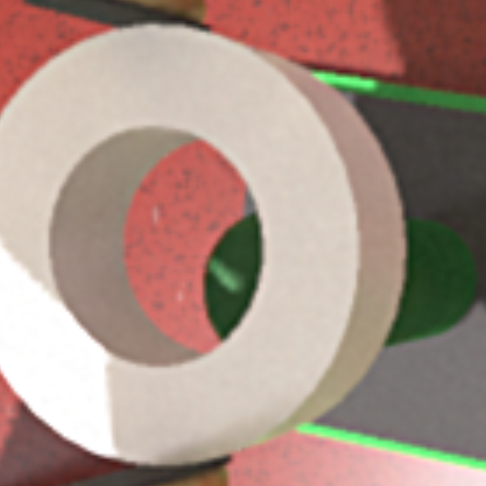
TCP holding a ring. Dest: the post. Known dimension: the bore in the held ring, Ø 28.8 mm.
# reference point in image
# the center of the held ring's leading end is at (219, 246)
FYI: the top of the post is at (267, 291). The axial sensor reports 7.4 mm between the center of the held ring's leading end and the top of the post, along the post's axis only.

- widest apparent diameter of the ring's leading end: 396 px
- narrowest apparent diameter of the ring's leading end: 356 px
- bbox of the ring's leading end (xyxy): [47, 46, 405, 442]
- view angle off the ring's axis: 33°
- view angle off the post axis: 31°
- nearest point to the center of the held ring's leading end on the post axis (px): (237, 293)
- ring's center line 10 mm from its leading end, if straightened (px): (172, 246)
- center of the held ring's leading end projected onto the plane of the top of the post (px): (251, 246)
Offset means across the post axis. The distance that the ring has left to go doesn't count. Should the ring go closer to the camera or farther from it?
Closer
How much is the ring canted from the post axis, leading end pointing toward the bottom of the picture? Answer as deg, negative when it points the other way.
0
